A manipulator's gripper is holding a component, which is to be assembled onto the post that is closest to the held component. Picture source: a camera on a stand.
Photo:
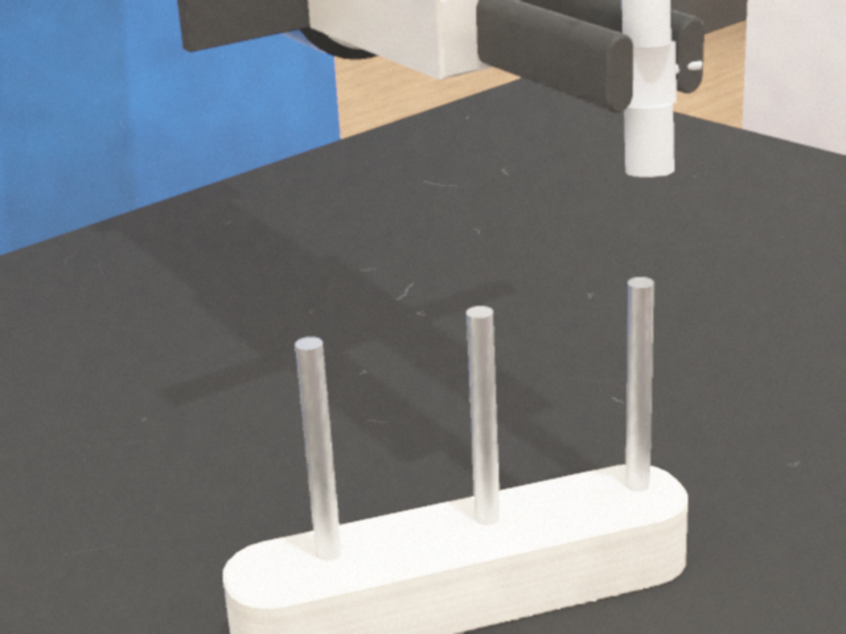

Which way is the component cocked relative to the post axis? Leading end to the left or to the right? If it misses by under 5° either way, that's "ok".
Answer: ok
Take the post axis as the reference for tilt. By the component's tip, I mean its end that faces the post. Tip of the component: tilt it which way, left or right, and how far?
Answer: 2° to the left
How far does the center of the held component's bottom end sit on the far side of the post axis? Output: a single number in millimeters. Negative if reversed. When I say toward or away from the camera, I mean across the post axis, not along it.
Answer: -3.4
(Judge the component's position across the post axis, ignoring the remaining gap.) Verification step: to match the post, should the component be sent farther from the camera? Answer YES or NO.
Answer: YES
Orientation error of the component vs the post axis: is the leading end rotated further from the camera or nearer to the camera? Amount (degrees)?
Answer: 8° nearer
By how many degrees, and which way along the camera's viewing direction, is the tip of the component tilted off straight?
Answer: 8° toward the camera
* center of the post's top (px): [640, 282]
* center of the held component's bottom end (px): [649, 172]
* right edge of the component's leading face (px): [674, 171]
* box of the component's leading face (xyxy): [625, 167, 674, 177]
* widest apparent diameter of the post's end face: 26 px
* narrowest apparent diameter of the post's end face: 11 px
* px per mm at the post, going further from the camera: 1.7
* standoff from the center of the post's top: 30.7 mm
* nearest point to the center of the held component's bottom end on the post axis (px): [642, 167]
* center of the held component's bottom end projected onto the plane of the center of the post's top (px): [647, 288]
